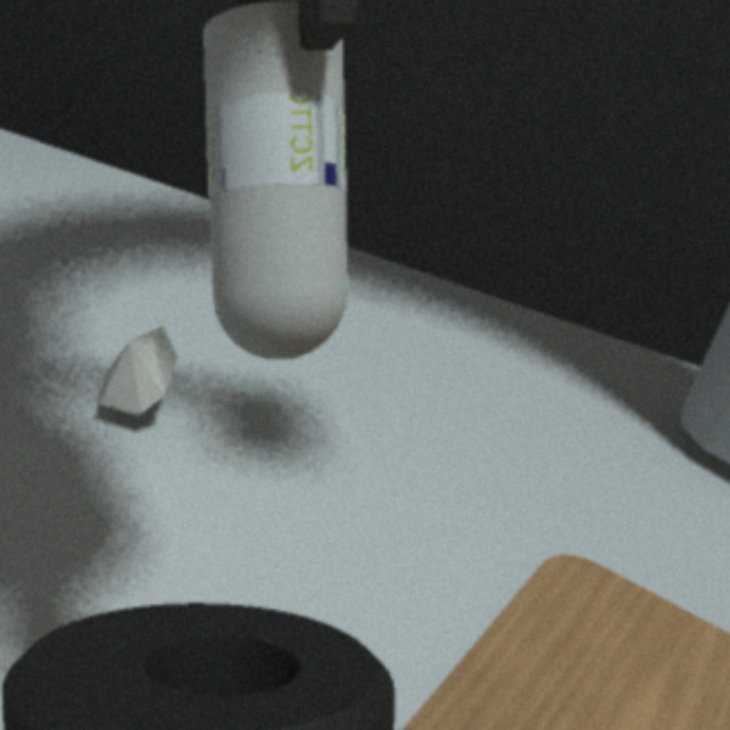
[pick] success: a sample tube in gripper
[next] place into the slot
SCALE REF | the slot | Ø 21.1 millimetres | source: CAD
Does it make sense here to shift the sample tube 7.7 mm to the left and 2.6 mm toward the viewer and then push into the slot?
Yes. It's already straight, so go ahead.

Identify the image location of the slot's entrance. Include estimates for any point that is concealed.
[222, 663]

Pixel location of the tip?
[281, 359]

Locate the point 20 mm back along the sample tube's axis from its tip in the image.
[277, 207]

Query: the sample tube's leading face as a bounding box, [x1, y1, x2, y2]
[268, 358, 294, 359]

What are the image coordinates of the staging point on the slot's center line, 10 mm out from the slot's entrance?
[222, 590]

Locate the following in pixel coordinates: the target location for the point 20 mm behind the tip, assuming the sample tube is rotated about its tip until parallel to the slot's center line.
[282, 207]

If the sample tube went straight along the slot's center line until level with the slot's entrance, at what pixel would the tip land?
[278, 658]
